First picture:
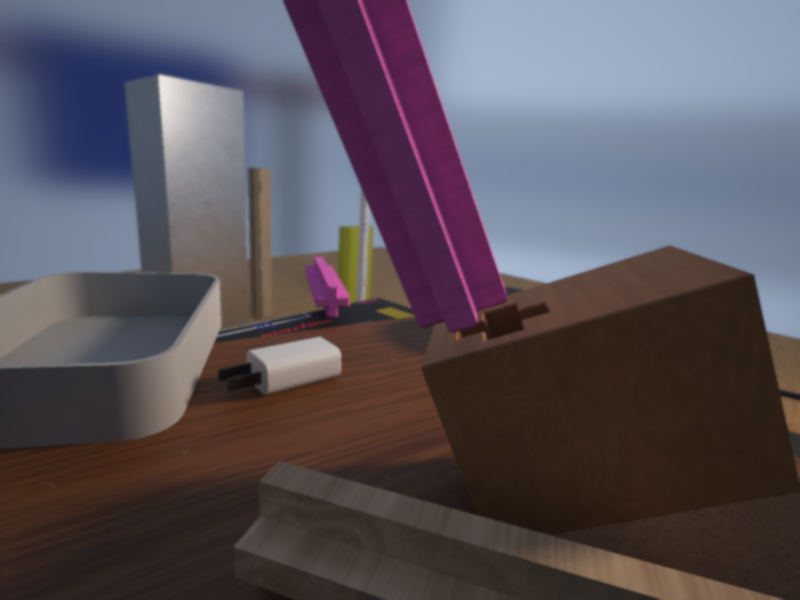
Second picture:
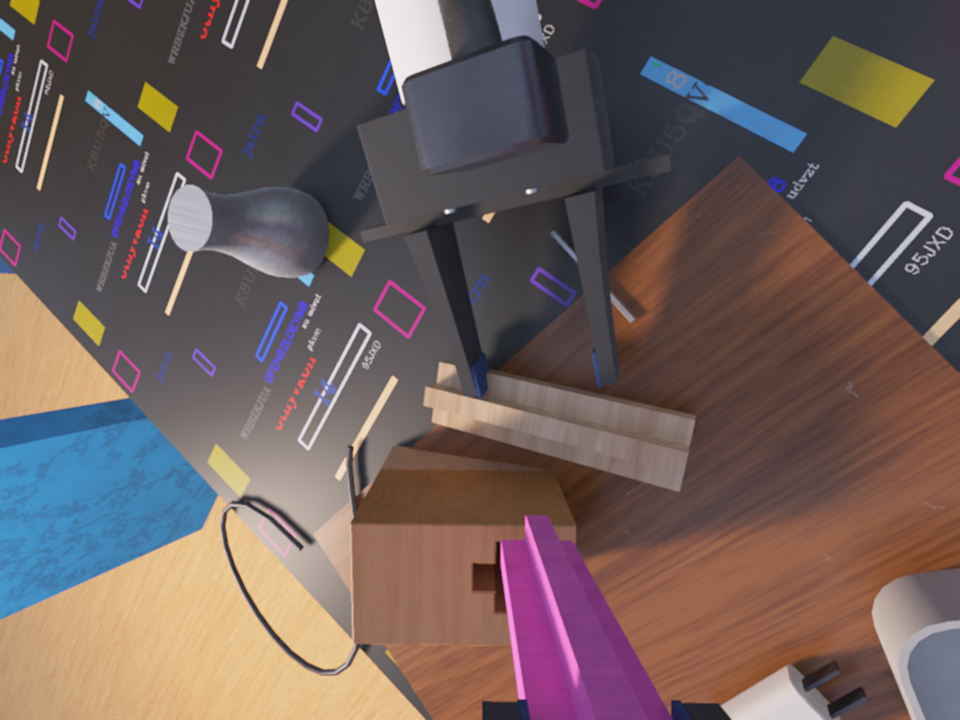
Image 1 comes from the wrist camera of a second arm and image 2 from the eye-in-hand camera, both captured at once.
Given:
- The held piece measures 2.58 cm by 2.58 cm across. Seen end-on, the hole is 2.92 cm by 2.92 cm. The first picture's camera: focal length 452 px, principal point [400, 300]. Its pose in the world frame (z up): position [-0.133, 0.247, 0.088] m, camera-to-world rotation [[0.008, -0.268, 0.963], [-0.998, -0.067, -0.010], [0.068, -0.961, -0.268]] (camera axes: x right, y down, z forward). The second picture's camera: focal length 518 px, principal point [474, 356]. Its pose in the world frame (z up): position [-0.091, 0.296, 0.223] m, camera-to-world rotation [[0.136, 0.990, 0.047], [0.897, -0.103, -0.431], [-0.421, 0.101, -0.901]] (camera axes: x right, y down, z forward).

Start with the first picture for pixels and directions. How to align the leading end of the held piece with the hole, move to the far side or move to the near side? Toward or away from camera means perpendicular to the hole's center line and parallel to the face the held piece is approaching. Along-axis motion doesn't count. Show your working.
The first picture: tip at [463, 311], hole at [501, 320]
The second picture: tip at [536, 550], hole at [510, 578]
Let g be the gap along the axis, d the offset away from the first picture's camera, and s the offset to the right in the first picture
s ≈ -9.9 mm
In the first picture it looks 5.4 mm out along the axis: 0.96 g + 0.3 d + 0.01 s = 5.4
In the second picture it looks -8.5 mm out along the axis: 0.5 g + 0.87 d - 0.03 s = -8.5
Solving: g = 10.8 mm, d = -16.3 mm
=> far side
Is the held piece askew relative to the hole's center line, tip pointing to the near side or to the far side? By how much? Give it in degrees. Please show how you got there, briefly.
Tip at [463, 311]
50 mm back along its center line: [398, 140]
If it were straight, that would be at [403, 140]
The difference has a component of 3.7 px to the near side
At about 0.55 px/mm, that's 3.7 / 0.55 = 6.7 mm
Its tail end leans asin(6.7 / 50) = 8° that way, so its tip points to the far side
=> 8 degrees to the far side
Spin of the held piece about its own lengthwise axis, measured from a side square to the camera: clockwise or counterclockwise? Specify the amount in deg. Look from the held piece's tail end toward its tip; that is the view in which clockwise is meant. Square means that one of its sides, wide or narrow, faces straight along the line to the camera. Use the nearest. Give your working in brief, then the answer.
Across its tip, its midline runs from [425, 323] to [503, 299]
Square to the camera, that would run from [425, 325] to [502, 297]
So it's rolled about 7° clockwise
=> 7 degrees clockwise
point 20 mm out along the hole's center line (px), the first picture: [482, 262]
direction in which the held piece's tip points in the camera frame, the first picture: [0.37, 0.87, 0.31]
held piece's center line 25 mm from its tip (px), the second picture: [545, 577]
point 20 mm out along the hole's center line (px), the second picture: [513, 609]
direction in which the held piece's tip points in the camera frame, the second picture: [0.00, 0.02, 1.00]
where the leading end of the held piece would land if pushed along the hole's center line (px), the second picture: [532, 536]
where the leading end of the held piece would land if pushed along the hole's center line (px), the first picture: [475, 346]
